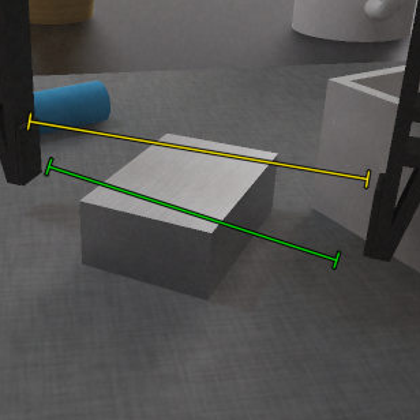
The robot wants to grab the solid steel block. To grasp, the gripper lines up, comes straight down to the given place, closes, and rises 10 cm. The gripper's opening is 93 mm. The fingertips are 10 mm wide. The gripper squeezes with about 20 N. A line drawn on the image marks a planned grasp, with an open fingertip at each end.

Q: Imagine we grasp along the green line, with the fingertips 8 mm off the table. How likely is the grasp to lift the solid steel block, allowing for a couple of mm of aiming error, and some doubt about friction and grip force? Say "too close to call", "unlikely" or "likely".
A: likely
